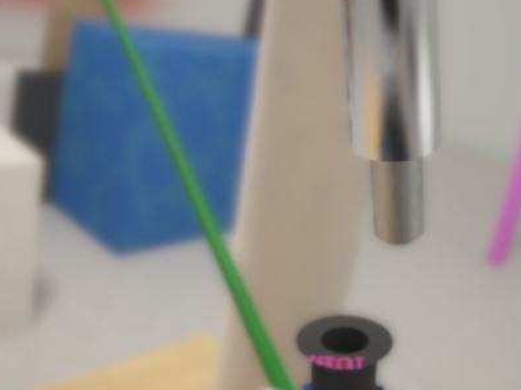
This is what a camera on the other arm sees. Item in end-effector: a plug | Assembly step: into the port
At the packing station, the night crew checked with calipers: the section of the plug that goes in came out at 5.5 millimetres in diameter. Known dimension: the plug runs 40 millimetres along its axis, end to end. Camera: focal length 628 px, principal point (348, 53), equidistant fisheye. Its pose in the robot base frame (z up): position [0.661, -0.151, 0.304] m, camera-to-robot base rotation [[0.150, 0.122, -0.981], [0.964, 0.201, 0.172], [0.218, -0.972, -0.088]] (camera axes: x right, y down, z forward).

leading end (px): (399, 236)
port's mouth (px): (344, 340)
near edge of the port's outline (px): (343, 354)
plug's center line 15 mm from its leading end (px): (394, 105)
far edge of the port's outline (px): (346, 327)
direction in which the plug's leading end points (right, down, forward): [0.06, 0.97, 0.25]
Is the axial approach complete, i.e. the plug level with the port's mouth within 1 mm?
no
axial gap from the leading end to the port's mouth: 14.8 mm
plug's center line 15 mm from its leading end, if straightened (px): (406, 100)
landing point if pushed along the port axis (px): (392, 349)
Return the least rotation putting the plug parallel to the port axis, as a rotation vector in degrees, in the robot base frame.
[-6, -5, -1]
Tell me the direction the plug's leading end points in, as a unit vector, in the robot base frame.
[-0.11, 0.30, -0.95]
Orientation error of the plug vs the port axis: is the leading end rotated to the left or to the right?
right
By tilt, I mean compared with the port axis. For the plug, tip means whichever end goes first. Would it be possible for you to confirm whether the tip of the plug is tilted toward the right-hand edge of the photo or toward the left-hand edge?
It is tilted toward the right-hand edge.
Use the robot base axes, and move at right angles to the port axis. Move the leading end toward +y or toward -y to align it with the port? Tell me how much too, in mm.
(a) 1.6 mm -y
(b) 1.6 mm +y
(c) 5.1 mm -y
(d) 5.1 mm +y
c
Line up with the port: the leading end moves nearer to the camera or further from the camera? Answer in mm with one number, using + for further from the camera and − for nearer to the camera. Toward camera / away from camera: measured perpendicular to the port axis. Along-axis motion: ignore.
1.5
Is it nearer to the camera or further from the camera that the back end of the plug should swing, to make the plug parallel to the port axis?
further
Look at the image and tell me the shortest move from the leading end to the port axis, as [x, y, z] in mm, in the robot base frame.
[-2.6, -5.1, -1.0]
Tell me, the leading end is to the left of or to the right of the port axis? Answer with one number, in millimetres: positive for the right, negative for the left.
5.6
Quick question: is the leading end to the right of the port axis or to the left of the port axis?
right
